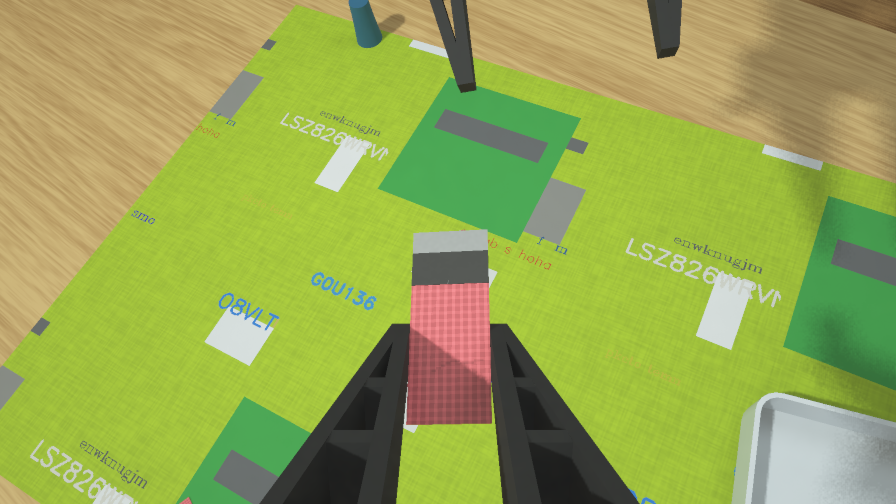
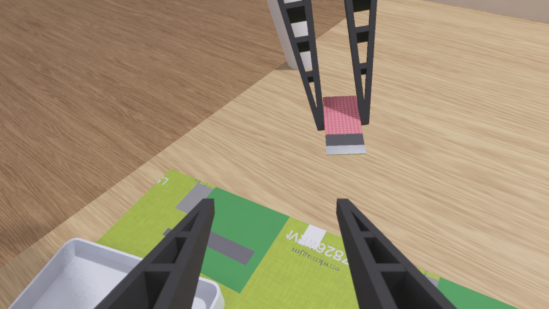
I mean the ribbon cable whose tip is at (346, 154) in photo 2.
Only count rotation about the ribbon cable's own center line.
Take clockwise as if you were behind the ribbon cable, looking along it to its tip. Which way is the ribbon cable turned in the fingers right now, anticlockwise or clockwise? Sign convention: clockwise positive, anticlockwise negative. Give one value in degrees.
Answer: -7
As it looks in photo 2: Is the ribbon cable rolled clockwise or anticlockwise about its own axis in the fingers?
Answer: Clockwise
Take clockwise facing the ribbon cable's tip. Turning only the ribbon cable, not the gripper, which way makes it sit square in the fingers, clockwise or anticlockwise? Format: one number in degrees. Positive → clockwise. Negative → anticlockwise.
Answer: -7
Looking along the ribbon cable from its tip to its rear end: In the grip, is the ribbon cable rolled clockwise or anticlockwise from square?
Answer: Clockwise
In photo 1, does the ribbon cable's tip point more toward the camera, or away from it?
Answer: Away
